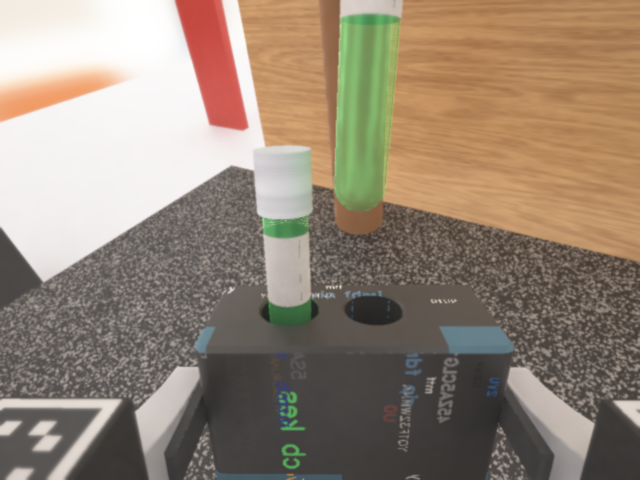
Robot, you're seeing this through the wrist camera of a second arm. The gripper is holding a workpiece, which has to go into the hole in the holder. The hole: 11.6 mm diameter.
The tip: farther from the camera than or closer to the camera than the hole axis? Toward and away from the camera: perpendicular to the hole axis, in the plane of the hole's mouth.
closer
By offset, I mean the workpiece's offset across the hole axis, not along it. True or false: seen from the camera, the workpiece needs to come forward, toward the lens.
False
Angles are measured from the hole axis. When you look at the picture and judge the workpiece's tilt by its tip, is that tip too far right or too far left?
The tip is too far left.
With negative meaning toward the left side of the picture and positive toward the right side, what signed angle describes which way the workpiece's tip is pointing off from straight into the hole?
-2.1°
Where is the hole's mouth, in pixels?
(373, 307)
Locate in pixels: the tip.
(358, 210)
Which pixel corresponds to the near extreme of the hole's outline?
(373, 323)
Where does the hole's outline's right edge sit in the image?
(402, 309)
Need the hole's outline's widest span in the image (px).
58 px
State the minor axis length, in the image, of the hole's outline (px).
30 px
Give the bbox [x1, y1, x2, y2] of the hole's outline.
[344, 293, 402, 323]
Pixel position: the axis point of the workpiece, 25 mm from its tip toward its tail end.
(368, 41)
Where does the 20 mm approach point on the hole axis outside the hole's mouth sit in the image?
(377, 212)
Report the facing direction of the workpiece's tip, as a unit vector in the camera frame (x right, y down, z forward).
[-0.02, 0.93, 0.37]
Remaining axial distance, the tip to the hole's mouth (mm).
22 mm
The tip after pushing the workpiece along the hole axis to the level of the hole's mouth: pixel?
(355, 322)
